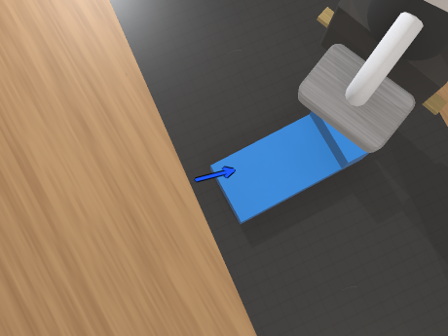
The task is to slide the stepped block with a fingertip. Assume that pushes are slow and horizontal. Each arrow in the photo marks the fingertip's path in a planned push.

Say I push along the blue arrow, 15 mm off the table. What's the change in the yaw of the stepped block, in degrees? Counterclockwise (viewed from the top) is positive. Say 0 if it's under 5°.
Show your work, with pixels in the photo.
The push goes from [196, 179] to [232, 170].
In the photo, it goes mostly right.
The center of mass is at [298, 155].
The push's line passes through the center of mass.
Pushing right, through the center of mass, slides it with almost no turn.
Answer: 0
